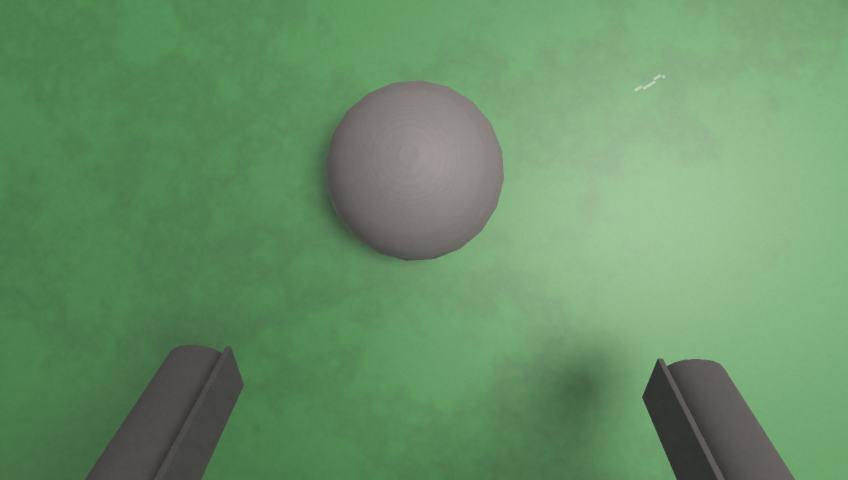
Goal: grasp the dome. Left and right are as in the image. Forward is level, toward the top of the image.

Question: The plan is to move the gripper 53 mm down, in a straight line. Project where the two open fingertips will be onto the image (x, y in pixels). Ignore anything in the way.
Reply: (309, 325) and (574, 331)

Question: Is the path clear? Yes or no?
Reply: No
